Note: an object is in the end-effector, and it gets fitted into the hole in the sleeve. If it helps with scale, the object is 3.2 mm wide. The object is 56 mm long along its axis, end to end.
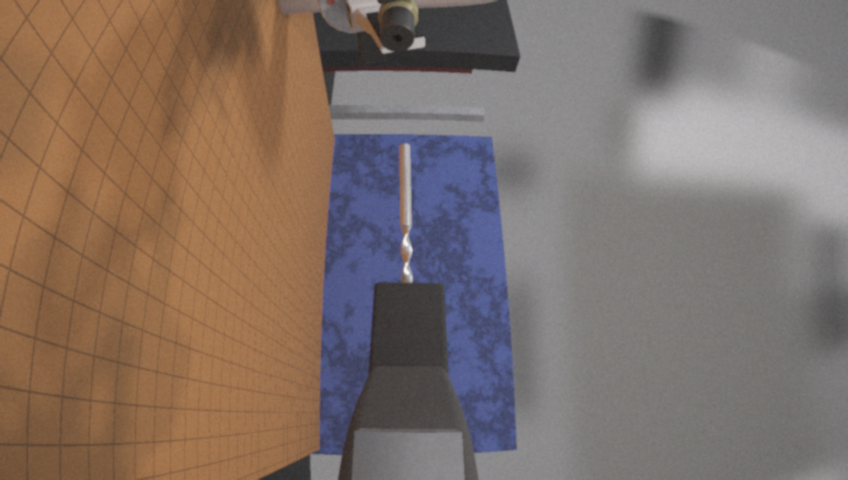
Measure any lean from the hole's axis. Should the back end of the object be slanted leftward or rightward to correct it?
It should be slanted leftward.

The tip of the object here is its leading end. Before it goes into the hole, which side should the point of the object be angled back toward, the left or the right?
It should be angled back toward the right.

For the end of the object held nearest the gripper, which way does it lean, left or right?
right

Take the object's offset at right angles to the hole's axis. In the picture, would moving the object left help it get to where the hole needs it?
Yes

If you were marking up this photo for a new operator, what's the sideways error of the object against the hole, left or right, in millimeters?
Right, 3.6 mm

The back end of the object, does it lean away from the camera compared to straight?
Yes
